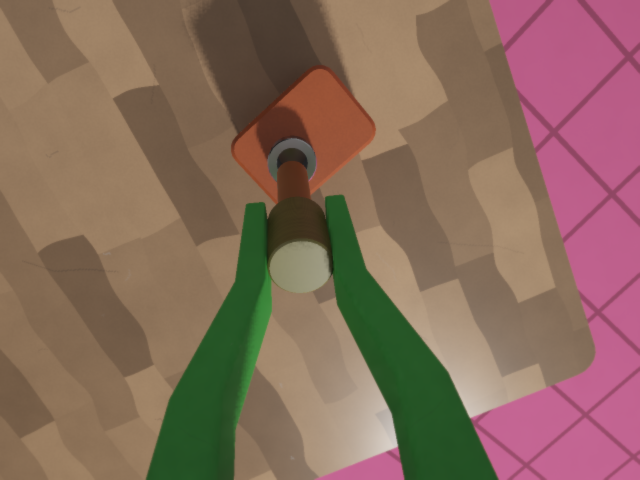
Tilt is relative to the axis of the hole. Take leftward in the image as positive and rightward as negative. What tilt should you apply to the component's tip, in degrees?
-2°
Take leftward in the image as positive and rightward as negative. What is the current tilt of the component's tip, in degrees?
2°
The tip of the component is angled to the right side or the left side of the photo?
It is angled to the left side.
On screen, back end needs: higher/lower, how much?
Higher, 15°
